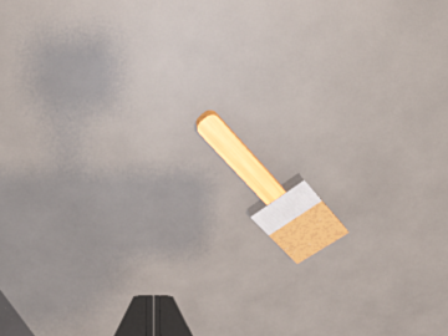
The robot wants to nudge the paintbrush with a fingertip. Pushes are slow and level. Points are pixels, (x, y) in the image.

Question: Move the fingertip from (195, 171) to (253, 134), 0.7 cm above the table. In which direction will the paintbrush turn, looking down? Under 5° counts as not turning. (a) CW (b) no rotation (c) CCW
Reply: a
